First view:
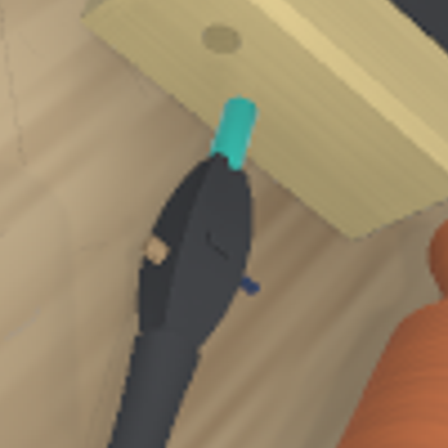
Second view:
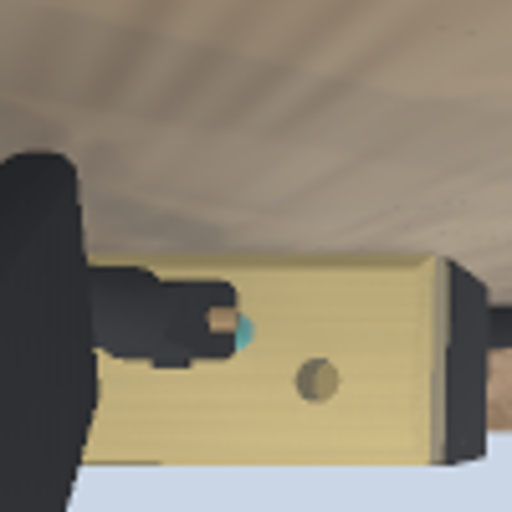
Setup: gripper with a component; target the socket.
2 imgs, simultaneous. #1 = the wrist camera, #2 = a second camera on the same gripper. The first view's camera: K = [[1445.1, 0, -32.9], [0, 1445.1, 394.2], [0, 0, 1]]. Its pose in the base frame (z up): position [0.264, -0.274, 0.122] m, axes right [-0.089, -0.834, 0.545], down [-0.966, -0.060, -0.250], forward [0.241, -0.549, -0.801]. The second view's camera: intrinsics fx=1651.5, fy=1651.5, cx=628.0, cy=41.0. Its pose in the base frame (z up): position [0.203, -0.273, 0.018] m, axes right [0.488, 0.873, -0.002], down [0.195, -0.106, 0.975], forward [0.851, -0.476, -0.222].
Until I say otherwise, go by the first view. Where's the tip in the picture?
(241, 108)
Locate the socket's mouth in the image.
(221, 39)
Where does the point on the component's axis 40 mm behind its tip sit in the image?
(157, 380)
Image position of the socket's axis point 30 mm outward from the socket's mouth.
(155, 239)
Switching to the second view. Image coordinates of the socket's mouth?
(317, 380)
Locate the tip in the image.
(235, 332)
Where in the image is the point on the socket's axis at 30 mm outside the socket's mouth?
(248, 373)
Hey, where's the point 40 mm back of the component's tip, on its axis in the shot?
(112, 307)
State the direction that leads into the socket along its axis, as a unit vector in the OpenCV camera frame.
[0.02, 0.22, 0.97]
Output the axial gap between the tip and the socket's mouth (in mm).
1 mm
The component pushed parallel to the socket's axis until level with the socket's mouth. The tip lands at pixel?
(238, 333)
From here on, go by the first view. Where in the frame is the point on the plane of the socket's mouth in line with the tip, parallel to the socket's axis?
(244, 100)
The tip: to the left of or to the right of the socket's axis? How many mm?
Right, 5 mm
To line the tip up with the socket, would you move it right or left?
Left
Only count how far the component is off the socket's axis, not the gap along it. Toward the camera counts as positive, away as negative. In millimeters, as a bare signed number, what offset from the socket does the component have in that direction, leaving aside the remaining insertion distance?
-9
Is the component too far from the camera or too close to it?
Too far from the camera, by 9 mm.
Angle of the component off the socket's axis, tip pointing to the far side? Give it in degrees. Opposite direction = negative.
0
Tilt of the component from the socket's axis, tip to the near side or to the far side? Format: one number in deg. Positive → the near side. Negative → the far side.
0
